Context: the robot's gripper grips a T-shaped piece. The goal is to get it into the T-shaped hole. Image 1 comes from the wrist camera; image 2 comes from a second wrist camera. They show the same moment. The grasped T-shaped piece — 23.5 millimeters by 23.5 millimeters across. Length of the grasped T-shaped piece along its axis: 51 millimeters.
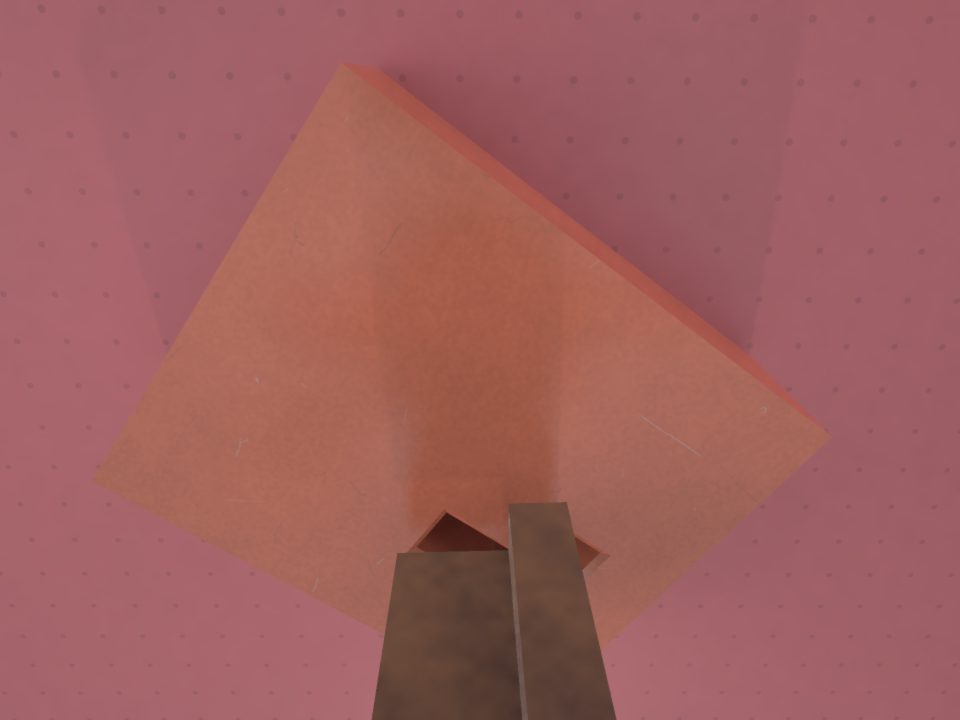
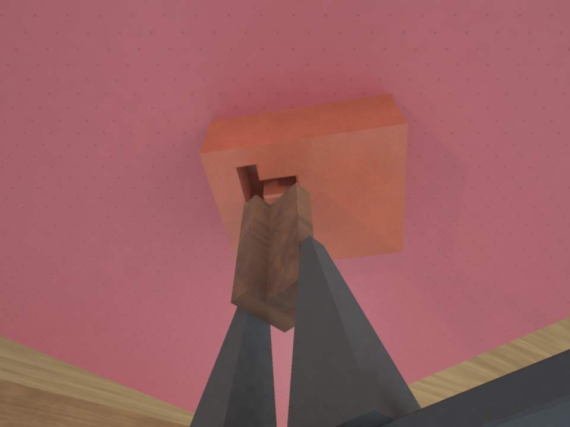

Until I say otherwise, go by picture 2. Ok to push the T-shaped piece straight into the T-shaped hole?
No. Roll the T-shaped piece 38° clockwise, as seen from its tail end. Shift the T-shaped piece 6.0 mm to the left and 2.7 mm toward the viewer. Then push it straight in.
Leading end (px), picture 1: (481, 572)
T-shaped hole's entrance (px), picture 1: (493, 570)
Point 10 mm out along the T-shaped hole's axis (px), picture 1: (496, 618)
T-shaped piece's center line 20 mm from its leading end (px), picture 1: (484, 694)
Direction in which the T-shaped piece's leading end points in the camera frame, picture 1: [-0.01, -0.39, 0.92]
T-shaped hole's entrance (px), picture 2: (269, 188)
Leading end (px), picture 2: (283, 204)
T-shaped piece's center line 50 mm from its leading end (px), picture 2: (283, 299)
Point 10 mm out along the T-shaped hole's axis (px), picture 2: (268, 202)
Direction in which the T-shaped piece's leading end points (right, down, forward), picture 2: [0.00, -0.62, 0.78]
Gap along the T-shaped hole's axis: 7.5 mm
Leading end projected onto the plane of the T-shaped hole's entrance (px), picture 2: (283, 194)
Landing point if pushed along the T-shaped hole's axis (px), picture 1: (480, 538)
